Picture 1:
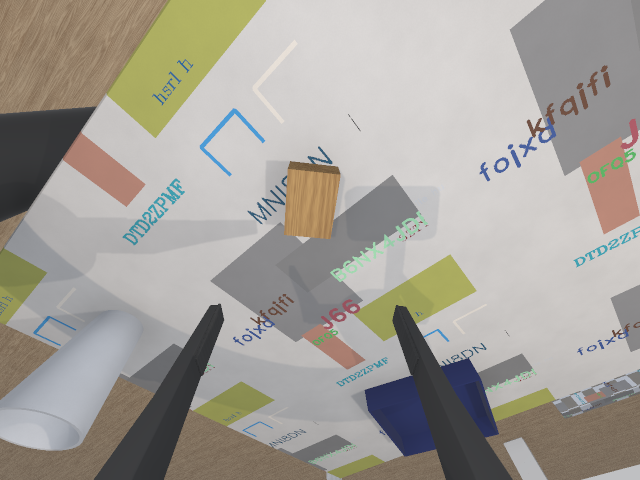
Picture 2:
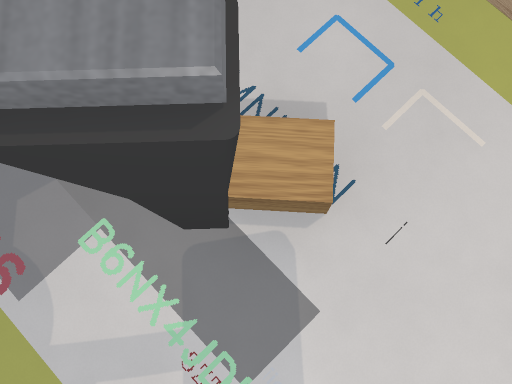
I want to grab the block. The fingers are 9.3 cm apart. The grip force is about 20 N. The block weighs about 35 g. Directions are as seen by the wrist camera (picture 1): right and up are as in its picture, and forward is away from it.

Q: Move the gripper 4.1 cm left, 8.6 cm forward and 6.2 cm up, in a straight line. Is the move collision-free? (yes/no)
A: no

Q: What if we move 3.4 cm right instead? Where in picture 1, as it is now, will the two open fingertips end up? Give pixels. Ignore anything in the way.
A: [285, 311] and [455, 312]

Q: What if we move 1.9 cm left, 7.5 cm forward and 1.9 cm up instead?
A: [233, 264] and [345, 265]
